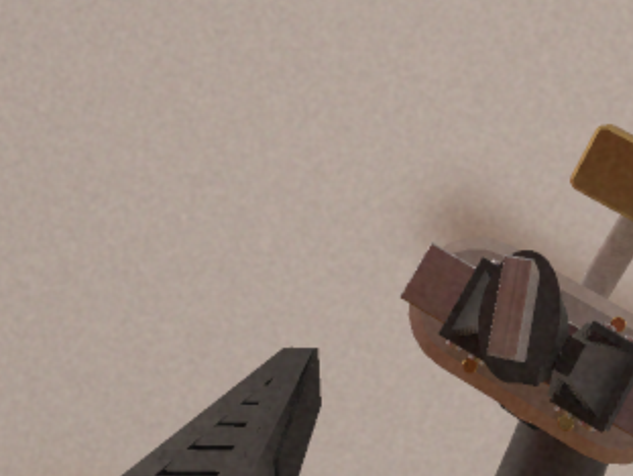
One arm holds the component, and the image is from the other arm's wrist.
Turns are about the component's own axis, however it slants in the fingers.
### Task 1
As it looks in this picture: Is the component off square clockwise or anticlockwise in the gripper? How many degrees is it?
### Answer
anticlockwise, 20°
